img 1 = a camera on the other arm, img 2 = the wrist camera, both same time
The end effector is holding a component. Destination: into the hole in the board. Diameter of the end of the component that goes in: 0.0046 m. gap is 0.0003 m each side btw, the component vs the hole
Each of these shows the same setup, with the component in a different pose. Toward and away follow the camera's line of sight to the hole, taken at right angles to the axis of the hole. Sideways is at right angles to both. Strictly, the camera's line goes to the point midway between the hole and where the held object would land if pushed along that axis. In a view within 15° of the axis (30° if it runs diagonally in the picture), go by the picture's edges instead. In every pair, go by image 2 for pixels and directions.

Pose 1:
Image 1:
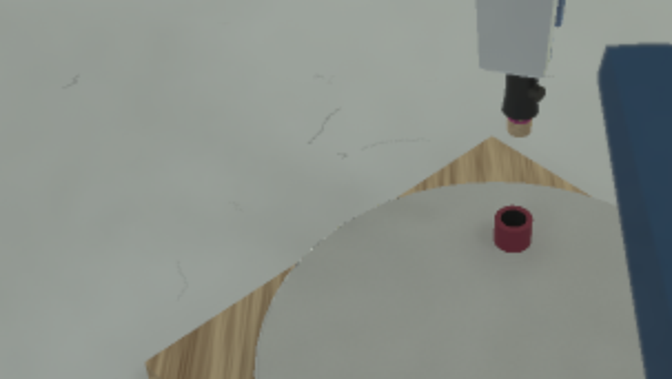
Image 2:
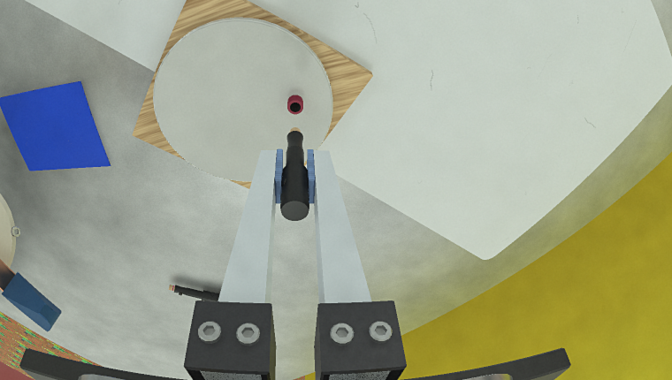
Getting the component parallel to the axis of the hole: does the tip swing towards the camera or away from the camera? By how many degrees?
0°
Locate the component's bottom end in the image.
(295, 131)
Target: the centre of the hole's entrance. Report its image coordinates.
(295, 107)
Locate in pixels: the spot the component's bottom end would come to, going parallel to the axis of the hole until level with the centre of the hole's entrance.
(295, 107)
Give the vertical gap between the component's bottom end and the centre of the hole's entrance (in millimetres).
23

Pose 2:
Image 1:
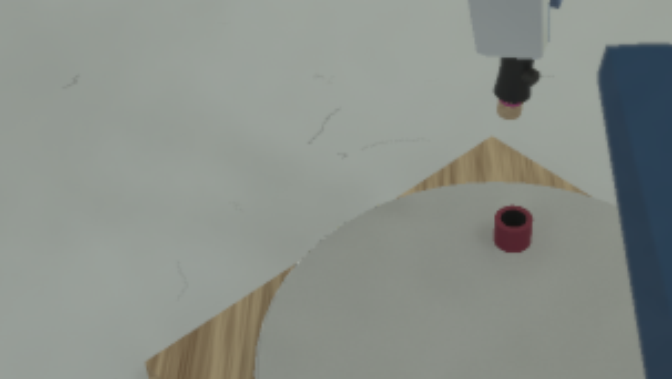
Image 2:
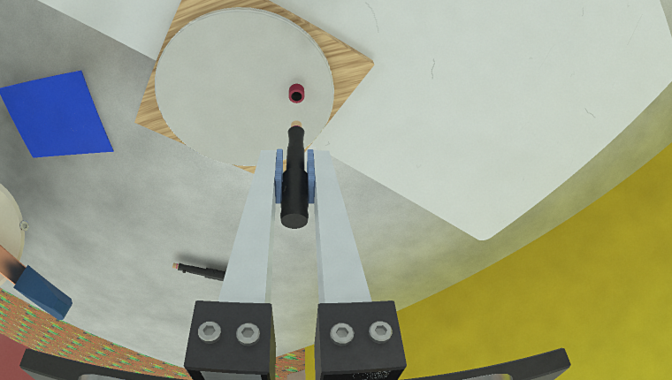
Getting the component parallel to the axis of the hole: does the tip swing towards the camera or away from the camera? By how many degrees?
5° away
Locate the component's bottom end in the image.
(296, 124)
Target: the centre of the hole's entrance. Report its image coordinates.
(296, 96)
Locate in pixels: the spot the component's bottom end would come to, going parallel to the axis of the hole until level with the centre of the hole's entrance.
(296, 92)
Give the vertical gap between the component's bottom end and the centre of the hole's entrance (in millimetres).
27

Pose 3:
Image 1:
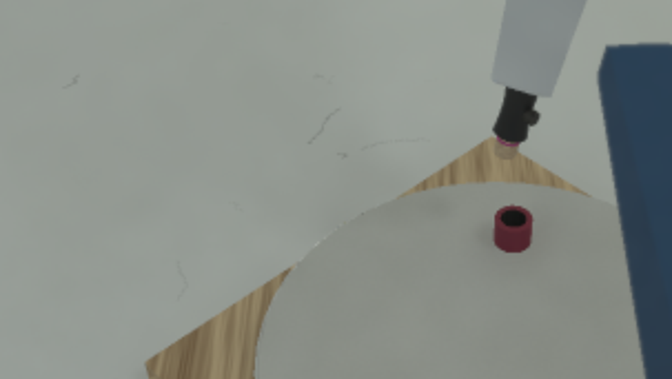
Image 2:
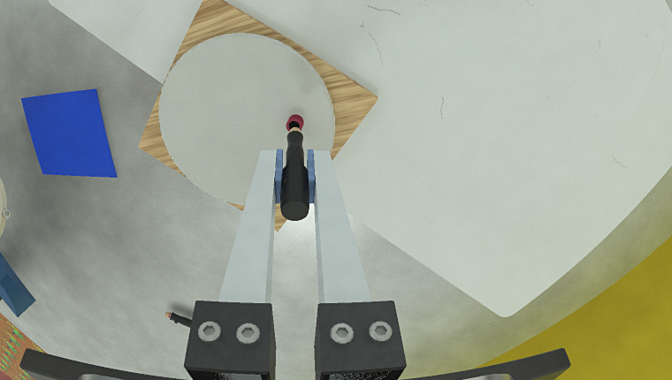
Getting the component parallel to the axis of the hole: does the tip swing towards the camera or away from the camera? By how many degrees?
6° away
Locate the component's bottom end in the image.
(295, 131)
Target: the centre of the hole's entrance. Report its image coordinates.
(294, 126)
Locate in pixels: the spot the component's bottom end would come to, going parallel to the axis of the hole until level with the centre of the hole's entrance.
(299, 120)
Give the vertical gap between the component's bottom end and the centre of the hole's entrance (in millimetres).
14

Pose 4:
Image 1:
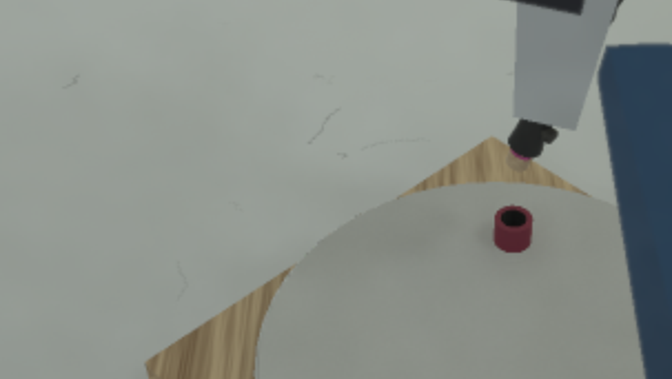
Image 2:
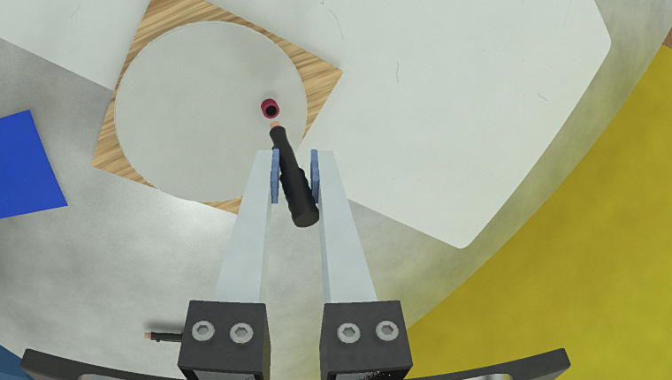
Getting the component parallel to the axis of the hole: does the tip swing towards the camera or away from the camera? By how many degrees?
16° away
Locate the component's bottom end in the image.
(274, 124)
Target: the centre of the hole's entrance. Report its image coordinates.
(271, 110)
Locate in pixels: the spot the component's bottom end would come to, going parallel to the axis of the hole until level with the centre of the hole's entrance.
(268, 111)
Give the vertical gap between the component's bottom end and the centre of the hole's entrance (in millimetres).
15

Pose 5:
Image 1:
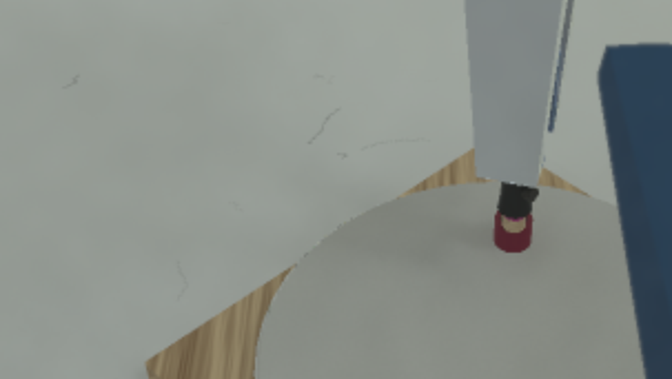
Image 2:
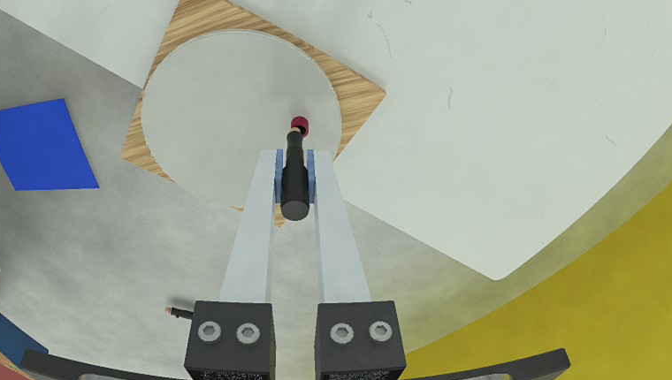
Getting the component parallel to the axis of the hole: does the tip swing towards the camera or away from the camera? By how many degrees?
0°
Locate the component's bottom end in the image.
(294, 131)
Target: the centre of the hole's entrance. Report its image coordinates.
(299, 130)
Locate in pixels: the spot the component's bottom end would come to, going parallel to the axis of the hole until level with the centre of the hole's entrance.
(294, 131)
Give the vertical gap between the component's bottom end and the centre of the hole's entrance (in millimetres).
0
